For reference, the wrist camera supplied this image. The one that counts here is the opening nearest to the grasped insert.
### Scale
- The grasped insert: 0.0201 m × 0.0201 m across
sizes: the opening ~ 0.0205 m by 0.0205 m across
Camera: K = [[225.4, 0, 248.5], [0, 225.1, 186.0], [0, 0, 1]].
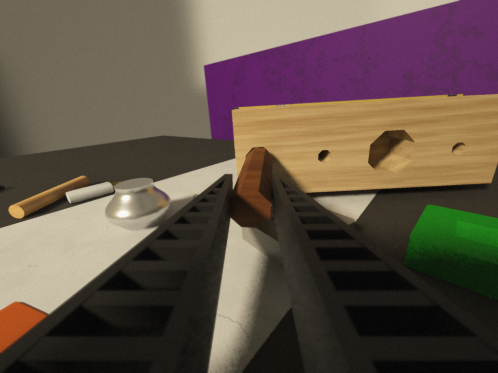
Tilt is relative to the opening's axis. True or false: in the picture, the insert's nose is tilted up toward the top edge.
True
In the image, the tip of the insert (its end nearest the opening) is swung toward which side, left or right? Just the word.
right
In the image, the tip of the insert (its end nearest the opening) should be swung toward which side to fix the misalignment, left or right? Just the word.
left
